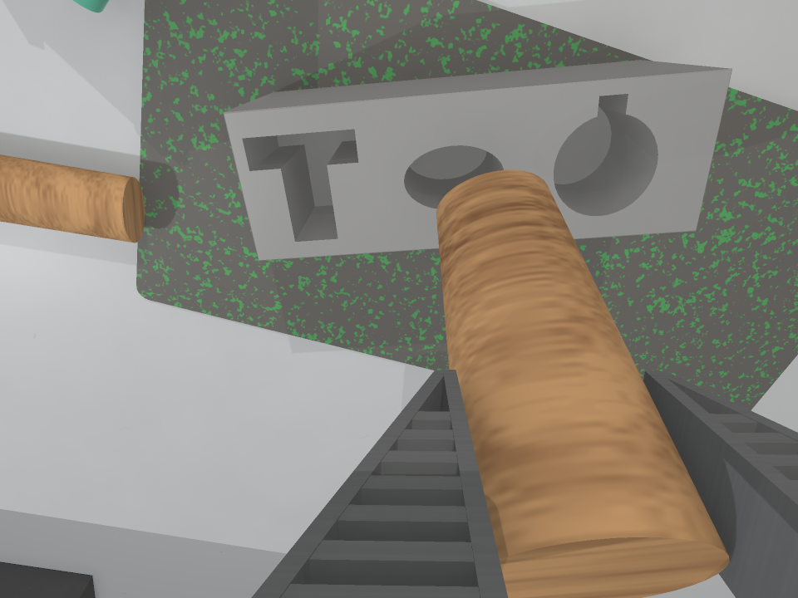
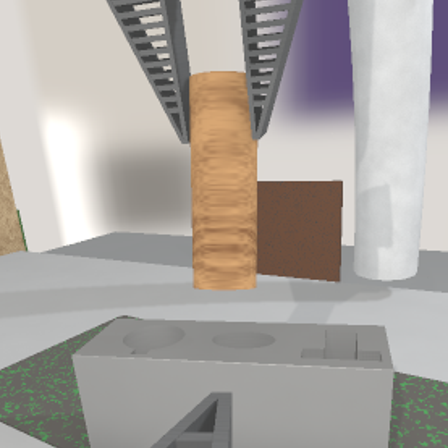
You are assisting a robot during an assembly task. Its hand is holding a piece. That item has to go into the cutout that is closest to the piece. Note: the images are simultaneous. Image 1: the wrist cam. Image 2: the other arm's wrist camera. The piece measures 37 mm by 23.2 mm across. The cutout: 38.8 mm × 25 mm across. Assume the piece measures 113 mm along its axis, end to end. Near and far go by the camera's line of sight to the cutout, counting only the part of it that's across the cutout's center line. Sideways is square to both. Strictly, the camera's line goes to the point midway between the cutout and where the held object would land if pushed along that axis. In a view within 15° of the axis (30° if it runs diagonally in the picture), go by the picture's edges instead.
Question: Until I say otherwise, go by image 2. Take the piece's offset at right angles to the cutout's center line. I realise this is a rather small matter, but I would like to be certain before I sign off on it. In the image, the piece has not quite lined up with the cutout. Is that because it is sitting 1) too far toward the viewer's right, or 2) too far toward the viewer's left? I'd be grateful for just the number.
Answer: 2
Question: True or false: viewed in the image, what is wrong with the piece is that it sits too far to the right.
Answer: False
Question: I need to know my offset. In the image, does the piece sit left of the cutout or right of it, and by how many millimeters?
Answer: Left of it, 9.2 mm
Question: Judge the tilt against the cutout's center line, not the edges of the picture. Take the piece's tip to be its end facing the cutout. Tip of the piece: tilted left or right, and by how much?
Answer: Left by 3.4°
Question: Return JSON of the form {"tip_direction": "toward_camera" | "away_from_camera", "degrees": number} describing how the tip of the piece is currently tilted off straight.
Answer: {"tip_direction": "toward_camera", "degrees": 10.2}
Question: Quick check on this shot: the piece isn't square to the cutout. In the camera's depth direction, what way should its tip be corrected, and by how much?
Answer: Away from the camera, 10.2°
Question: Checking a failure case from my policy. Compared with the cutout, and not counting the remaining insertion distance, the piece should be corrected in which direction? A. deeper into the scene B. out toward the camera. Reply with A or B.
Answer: B
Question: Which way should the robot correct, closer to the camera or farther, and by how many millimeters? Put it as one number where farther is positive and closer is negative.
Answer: -3.2 mm
